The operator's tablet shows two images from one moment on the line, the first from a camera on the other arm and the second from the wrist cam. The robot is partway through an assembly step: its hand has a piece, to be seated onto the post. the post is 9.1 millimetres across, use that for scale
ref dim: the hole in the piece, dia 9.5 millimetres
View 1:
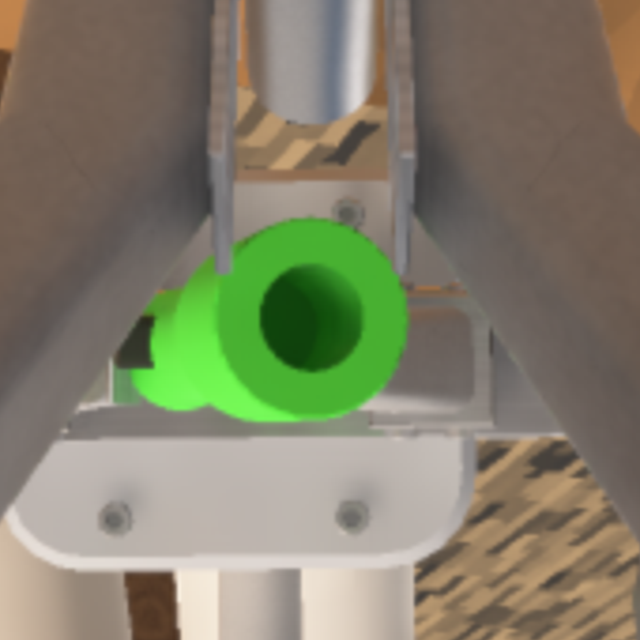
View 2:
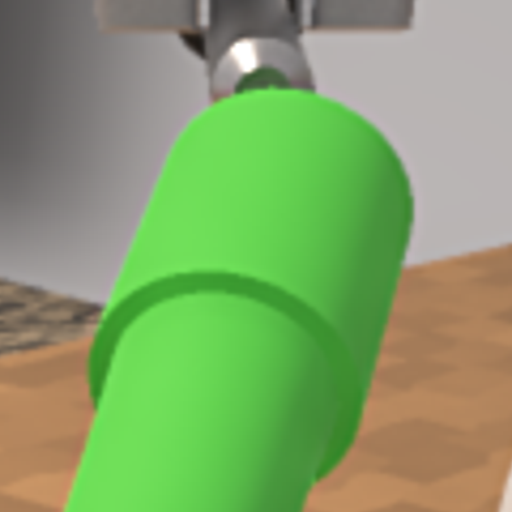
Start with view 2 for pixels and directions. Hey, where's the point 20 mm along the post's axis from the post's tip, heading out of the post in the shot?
(273, 140)
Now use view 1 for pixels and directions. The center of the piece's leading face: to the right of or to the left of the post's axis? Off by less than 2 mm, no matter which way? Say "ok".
ok
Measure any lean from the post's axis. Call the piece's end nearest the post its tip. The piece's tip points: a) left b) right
b
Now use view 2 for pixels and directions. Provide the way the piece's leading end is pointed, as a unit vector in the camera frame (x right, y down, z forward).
[0.23, -0.71, 0.67]
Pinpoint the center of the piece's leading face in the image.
(287, 203)
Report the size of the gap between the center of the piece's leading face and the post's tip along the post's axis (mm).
42.7
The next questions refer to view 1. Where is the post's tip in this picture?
(312, 81)
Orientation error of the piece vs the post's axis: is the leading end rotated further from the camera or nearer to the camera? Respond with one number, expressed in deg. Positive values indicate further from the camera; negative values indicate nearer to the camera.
-20
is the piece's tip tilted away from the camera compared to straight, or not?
no
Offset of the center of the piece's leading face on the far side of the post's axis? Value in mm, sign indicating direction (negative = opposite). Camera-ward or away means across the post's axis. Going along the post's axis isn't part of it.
0.0
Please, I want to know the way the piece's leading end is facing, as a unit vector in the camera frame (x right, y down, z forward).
[0.21, -0.21, -0.95]
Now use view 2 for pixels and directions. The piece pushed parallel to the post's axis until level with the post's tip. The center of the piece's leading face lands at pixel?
(263, 96)
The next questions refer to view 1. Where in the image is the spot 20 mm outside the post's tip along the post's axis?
(312, 204)
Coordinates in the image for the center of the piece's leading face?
(311, 317)
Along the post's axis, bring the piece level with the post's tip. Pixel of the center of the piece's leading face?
(311, 81)
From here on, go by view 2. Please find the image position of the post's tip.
(263, 96)
